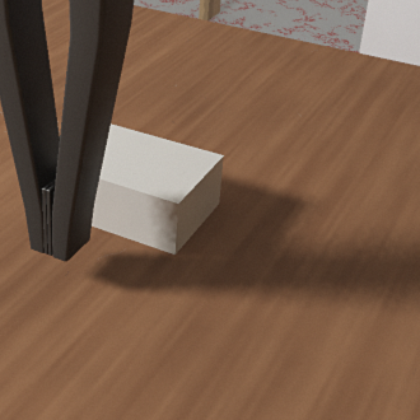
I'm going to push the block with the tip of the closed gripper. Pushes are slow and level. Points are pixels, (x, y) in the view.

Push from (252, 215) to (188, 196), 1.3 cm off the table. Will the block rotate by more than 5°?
No
